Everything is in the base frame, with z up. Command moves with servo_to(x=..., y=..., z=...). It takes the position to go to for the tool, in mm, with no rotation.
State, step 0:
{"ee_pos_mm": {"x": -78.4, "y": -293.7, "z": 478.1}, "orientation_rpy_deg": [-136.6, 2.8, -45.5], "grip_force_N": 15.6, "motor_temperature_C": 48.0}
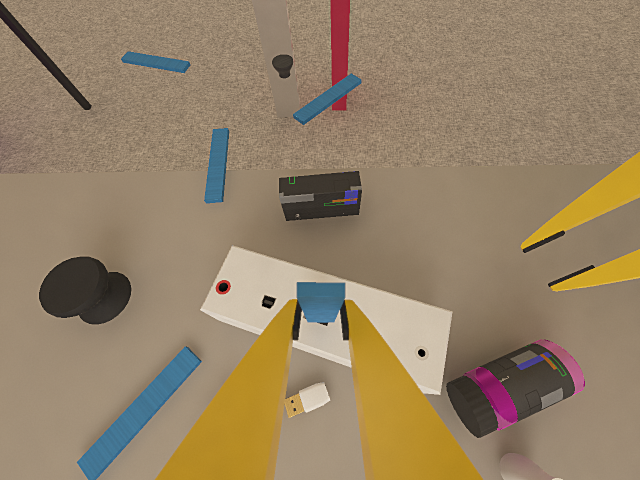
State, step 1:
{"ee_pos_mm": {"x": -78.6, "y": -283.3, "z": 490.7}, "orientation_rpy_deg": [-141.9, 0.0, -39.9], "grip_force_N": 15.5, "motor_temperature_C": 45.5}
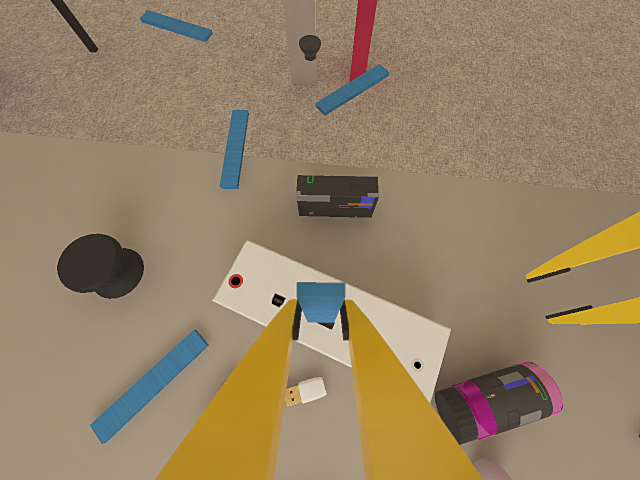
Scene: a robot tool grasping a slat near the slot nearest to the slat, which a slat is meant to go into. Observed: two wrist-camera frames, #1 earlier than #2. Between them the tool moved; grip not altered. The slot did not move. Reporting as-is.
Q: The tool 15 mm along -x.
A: servo_to(x=-93.6, y=-283.3, z=490.7)
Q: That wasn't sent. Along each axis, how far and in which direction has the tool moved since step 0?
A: {"x": -0.2, "y": 10.4, "z": 12.6}
